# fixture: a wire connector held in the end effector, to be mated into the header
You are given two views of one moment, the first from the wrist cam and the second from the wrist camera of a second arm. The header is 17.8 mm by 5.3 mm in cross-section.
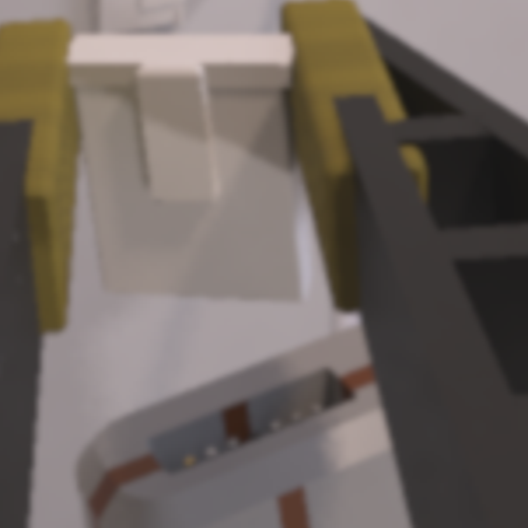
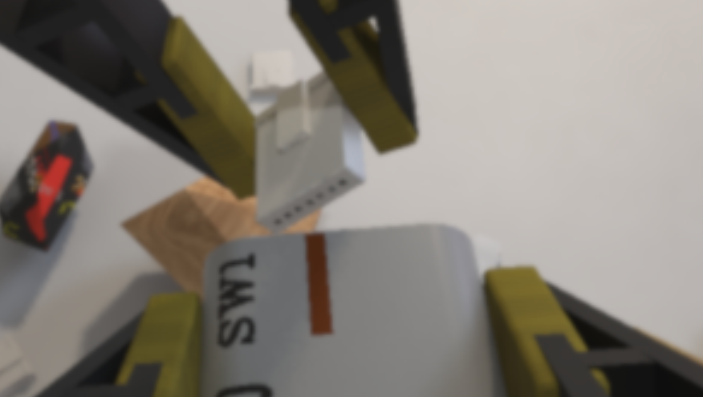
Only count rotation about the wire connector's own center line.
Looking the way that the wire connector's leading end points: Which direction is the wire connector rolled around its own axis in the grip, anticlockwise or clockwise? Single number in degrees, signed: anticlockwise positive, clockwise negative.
-15.1
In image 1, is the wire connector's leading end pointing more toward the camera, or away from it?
Away
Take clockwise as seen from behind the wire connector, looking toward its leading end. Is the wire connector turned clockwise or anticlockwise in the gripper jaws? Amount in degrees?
15.1 degrees clockwise
